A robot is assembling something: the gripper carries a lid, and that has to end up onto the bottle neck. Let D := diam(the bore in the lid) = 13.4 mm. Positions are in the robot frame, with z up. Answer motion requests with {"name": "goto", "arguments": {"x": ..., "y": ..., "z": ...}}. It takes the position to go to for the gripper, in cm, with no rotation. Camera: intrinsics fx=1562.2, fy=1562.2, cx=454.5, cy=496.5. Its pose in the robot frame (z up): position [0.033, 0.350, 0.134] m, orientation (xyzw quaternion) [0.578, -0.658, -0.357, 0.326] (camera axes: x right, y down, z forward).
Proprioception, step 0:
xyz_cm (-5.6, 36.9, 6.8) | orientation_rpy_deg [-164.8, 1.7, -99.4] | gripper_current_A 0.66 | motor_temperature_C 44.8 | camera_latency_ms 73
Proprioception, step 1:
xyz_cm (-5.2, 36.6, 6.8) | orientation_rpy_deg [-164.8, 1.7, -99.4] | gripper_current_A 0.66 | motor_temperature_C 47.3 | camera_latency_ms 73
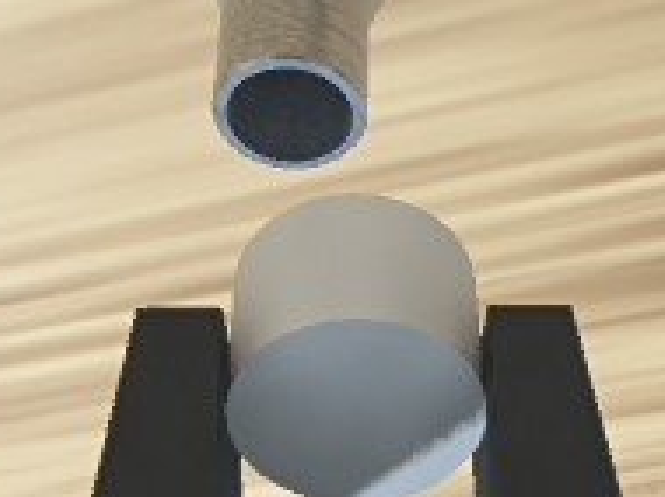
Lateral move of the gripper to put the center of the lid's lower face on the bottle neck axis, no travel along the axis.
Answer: {"name": "goto", "arguments": {"x": -5.1, "y": 37.1, "z": 6.8}}
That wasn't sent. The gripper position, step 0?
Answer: (-5.6, 36.9, 6.8)
